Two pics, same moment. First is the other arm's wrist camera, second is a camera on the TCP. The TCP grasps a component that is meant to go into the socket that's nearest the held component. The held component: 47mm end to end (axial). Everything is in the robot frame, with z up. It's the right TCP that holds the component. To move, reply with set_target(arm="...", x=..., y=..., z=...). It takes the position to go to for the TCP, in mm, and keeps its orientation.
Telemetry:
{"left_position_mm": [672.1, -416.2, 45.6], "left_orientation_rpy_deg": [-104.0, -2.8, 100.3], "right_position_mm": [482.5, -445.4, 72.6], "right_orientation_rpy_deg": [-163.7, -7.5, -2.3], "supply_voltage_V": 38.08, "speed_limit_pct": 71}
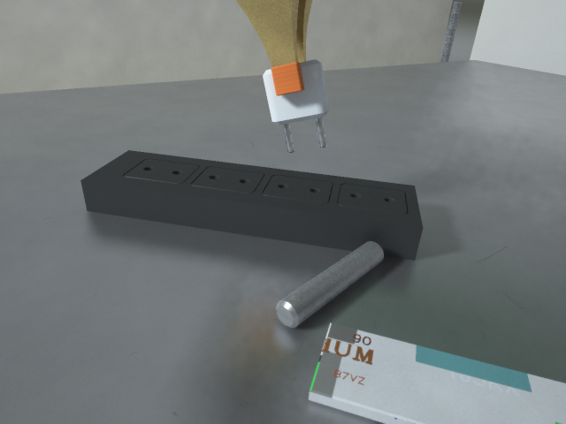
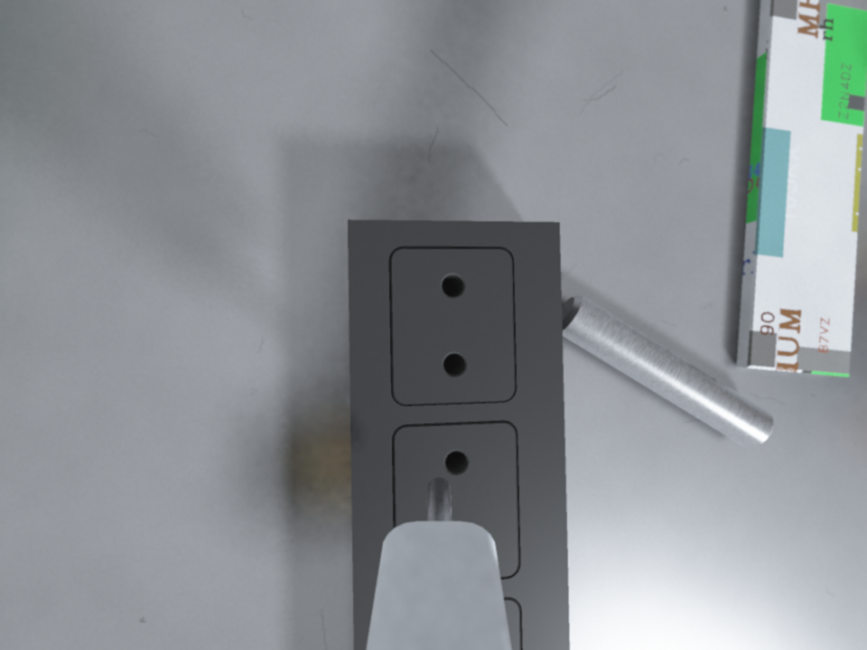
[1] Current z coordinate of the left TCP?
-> 45.6 mm
